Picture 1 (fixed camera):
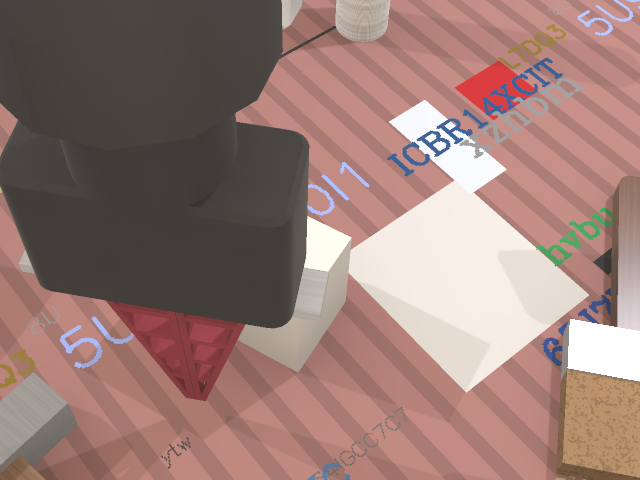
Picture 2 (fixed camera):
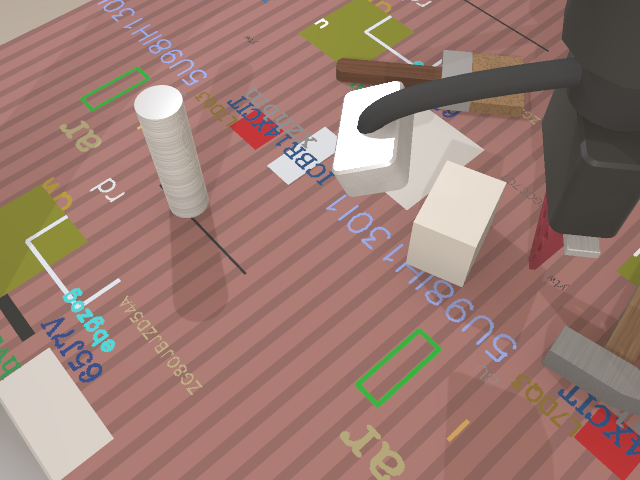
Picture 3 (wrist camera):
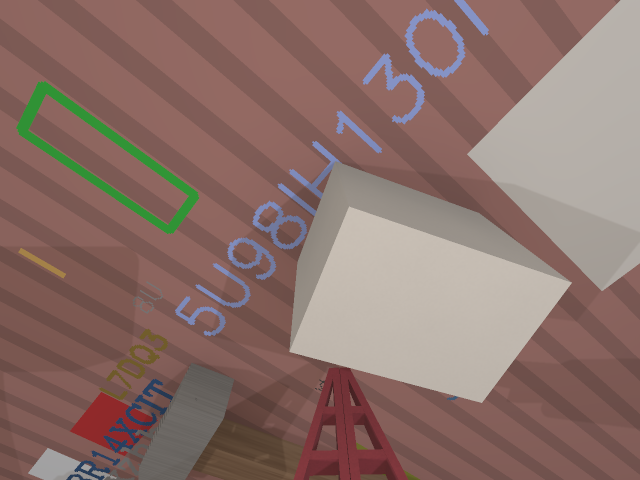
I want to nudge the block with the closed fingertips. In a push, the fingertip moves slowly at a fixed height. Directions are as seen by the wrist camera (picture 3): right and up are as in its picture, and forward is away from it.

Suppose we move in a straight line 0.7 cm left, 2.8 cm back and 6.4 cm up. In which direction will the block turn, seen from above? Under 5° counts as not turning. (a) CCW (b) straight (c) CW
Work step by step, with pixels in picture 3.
The push goes from [339, 371] to [324, 221].
In picture 3, it goes mostly up.
The center of mass is at [401, 269]. Projected to the push's height, it's at [393, 253].
The push's line passes left of the center of mass.
Pushing up, left of the center of mass, turns it clockwise.
Answer: c

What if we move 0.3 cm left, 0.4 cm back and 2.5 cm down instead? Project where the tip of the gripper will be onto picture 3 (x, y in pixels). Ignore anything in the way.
[332, 434]

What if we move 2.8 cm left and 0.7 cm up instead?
[274, 354]

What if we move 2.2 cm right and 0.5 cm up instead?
[388, 359]
